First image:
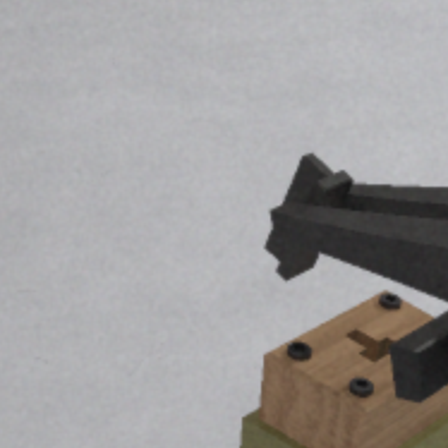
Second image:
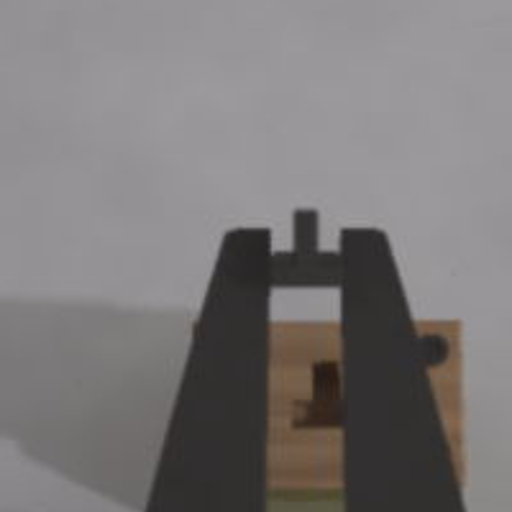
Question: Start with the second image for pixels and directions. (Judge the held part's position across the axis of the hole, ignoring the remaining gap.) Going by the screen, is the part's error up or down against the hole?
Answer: The error is up on the screen.
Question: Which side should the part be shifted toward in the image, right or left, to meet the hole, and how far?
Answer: Right, 3 mm
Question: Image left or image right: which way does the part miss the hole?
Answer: Image left
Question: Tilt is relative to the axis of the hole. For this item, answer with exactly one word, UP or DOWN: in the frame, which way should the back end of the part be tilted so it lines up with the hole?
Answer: UP
